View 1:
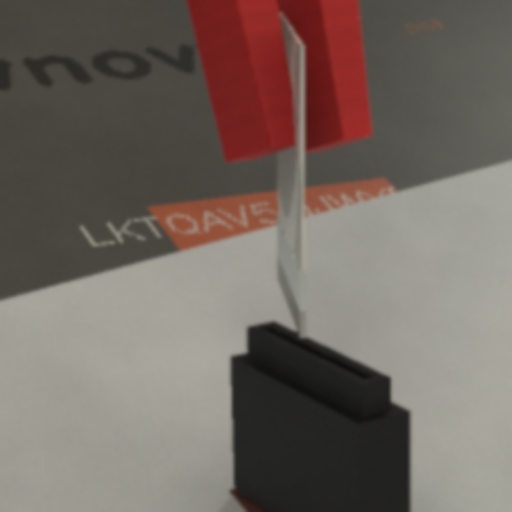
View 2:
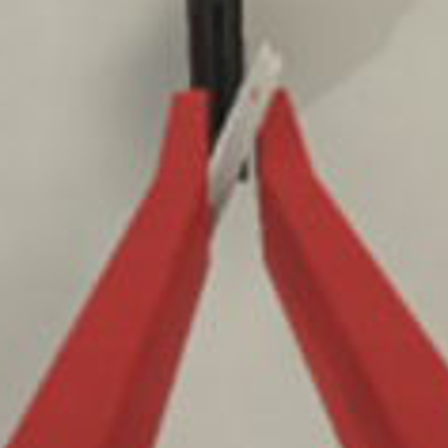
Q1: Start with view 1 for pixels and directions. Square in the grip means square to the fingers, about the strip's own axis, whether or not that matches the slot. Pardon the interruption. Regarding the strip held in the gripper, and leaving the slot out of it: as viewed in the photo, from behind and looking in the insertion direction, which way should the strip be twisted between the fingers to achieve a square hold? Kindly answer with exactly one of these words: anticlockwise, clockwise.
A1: anticlockwise
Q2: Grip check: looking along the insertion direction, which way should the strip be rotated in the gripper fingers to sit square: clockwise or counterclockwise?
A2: Counterclockwise
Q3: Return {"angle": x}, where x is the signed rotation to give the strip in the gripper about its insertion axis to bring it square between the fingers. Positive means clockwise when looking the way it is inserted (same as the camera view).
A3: {"angle": -25}
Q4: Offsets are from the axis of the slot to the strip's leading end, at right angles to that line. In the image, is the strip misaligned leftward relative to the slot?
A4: Yes
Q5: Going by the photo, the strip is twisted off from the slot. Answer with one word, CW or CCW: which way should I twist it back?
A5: CCW
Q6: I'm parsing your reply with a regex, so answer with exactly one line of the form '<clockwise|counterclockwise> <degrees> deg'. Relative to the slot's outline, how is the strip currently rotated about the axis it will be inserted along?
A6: clockwise 25 deg
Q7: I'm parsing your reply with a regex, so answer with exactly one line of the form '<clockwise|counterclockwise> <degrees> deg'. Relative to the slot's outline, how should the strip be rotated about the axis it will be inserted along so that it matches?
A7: counterclockwise 25 deg
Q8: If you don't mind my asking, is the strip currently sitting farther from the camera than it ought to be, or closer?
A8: farther
